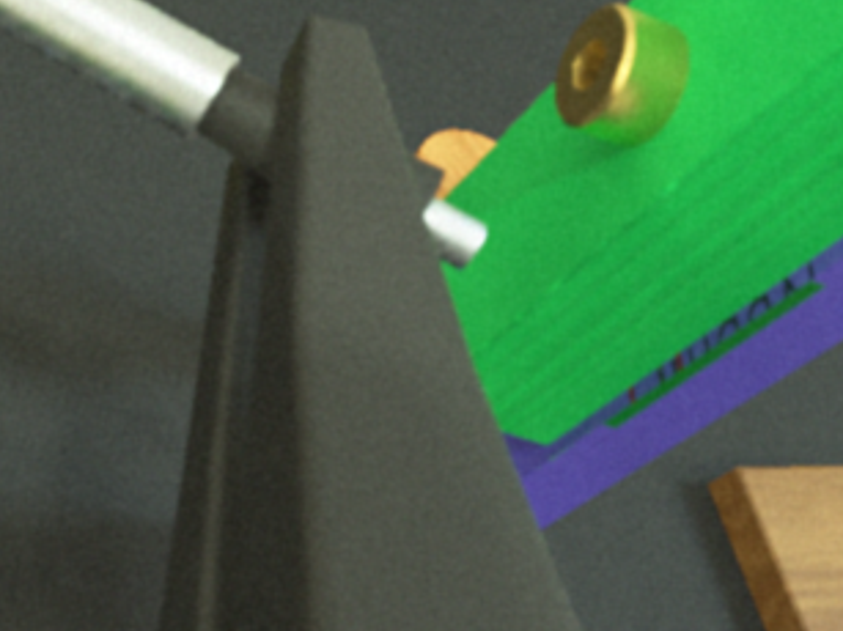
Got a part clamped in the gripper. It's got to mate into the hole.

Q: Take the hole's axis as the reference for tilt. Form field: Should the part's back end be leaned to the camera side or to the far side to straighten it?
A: The back end should be leaned 19° to the camera side.

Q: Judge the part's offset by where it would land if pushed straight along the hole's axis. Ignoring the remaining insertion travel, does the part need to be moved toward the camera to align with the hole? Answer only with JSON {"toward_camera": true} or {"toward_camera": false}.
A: {"toward_camera": false}

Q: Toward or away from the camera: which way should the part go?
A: Away from the camera

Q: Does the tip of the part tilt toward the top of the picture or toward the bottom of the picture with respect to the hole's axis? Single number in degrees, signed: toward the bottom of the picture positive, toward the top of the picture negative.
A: 10

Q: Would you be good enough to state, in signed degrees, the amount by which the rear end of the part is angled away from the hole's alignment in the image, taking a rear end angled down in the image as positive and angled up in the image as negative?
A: -10°

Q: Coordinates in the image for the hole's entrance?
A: [589, 64]

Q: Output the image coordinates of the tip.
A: [473, 248]

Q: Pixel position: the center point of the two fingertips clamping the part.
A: [292, 96]

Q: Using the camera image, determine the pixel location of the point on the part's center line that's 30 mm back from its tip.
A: [118, 43]

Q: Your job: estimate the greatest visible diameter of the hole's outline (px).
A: 52 px

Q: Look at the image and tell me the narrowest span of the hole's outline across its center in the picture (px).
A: 25 px

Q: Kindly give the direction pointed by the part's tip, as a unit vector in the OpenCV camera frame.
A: [0.86, 0.50, -0.11]

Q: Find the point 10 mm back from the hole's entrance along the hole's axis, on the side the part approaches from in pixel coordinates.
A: [481, 22]

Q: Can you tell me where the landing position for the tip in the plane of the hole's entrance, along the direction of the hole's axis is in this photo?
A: [580, 285]

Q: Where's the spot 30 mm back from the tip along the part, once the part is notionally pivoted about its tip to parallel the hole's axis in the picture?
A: [82, 116]

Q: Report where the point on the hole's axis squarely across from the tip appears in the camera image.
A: [491, 26]
